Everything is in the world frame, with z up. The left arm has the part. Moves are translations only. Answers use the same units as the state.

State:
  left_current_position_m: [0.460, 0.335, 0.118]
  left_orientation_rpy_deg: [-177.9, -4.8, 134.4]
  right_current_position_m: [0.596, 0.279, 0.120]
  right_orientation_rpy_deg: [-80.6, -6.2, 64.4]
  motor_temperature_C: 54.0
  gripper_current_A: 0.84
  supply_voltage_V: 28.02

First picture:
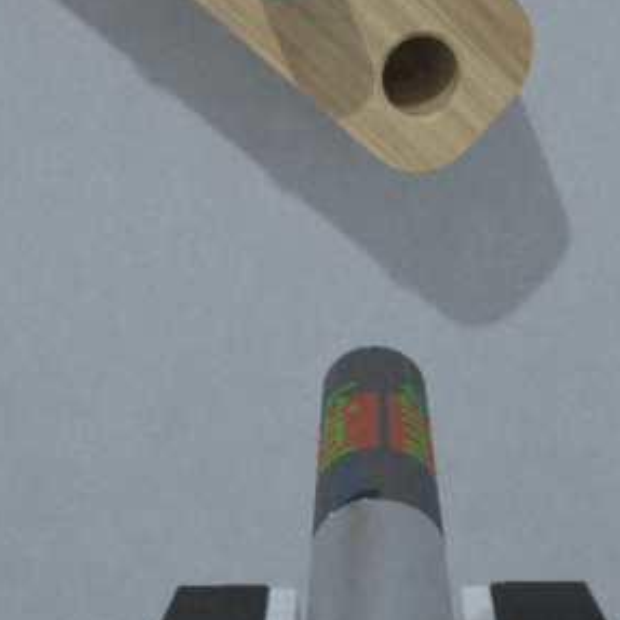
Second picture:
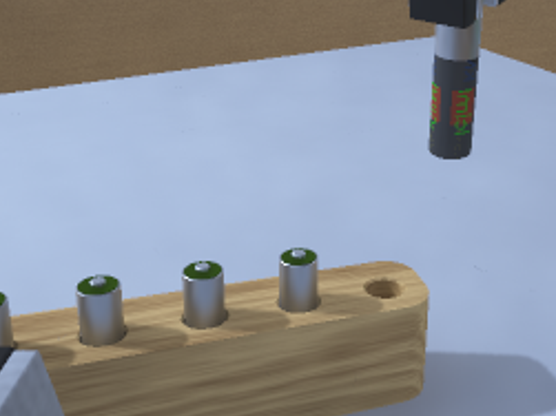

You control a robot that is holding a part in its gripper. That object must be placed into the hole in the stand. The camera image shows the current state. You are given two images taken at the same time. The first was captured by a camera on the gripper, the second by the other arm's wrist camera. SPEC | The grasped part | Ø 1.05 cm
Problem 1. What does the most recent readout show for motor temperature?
54.0 C
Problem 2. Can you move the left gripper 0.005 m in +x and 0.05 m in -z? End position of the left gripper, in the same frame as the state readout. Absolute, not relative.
[0.465, 0.335, 0.068]
